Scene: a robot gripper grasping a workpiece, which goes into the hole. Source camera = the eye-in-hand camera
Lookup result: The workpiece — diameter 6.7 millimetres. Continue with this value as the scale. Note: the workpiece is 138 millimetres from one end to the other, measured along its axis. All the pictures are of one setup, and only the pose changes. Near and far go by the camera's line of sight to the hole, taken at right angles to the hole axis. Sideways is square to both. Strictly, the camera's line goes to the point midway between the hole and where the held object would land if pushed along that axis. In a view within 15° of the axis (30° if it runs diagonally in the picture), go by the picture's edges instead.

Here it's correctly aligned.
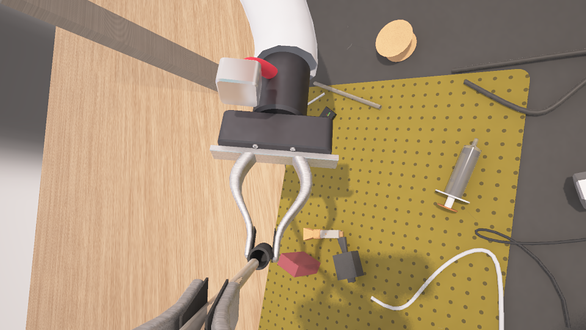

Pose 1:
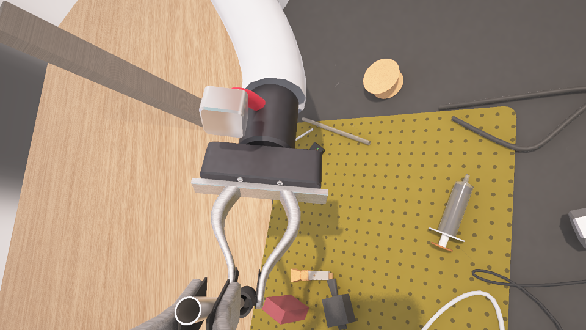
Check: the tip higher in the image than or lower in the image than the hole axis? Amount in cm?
0.2 cm higher
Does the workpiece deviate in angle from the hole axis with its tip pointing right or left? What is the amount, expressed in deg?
2 deg left
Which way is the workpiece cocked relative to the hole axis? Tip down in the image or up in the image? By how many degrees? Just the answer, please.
7 deg down
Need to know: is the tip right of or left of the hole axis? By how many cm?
0.0 cm
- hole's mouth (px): (239, 304)

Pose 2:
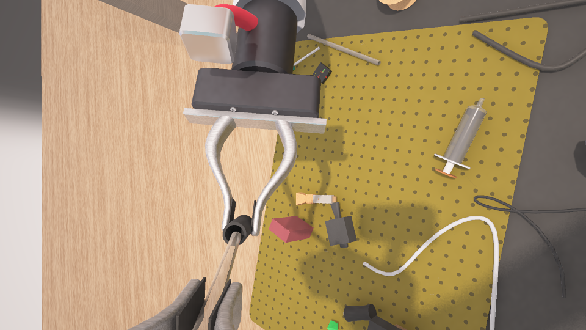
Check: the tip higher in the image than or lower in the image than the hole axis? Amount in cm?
0.1 cm lower
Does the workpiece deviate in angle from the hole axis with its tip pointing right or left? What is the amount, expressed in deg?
7 deg left
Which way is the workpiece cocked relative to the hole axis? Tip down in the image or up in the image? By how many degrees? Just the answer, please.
3 deg up
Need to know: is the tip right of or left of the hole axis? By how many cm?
0.2 cm right
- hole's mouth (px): (234, 234)

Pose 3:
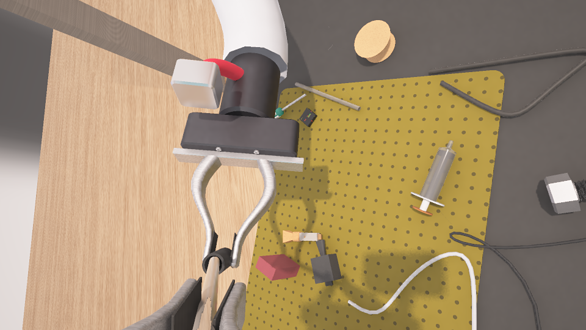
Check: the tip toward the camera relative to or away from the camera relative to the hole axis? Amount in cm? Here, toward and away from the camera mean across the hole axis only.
0.8 cm toward
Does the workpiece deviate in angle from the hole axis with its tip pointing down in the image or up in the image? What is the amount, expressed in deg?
7 deg up
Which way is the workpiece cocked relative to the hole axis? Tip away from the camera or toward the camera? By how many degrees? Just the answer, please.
11 deg away
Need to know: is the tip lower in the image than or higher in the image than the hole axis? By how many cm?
0.1 cm higher
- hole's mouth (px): (213, 264)

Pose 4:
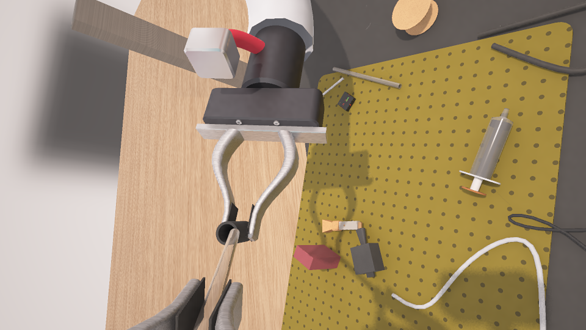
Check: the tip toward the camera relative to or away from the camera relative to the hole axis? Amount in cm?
0.8 cm toward
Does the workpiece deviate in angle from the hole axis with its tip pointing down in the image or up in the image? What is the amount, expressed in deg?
15 deg up
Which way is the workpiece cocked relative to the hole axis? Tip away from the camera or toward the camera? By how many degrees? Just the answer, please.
16 deg away
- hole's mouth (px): (226, 233)

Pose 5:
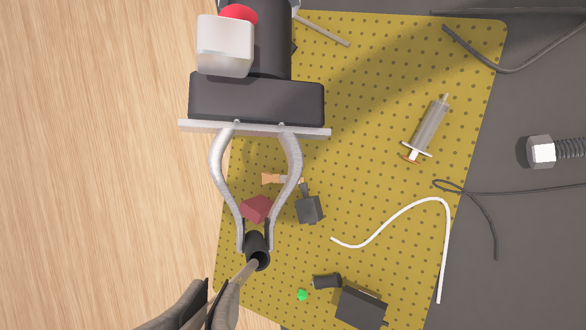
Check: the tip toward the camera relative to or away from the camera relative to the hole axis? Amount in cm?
0.0 cm
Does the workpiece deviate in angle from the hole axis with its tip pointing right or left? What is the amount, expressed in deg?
9 deg right
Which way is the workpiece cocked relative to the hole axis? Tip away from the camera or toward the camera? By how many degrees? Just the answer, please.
20 deg away
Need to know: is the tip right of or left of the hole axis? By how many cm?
0.4 cm left
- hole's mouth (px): (258, 260)

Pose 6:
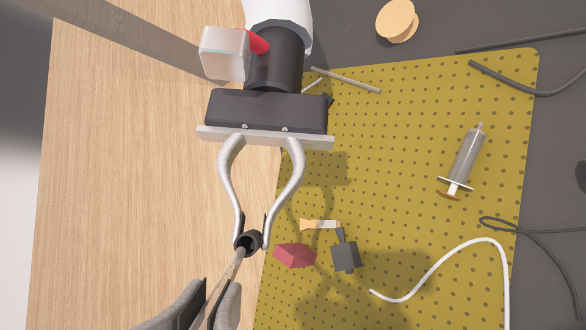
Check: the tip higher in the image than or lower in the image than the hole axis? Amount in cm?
0.4 cm lower
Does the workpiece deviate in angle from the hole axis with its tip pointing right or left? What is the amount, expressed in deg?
5 deg left
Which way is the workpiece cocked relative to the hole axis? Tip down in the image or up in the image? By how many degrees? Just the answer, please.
4 deg up
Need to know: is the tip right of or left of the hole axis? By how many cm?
0.3 cm left
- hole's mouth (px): (245, 245)

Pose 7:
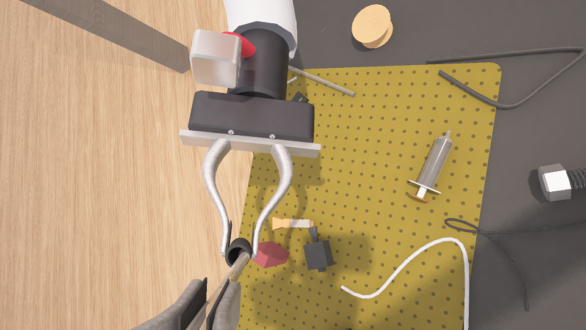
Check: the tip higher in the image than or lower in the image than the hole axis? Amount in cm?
0.0 cm
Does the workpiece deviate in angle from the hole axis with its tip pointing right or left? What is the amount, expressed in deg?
4 deg right
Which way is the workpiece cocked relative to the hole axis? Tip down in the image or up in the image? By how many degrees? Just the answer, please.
0 deg
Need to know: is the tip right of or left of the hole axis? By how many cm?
0.5 cm right
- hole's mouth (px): (237, 256)
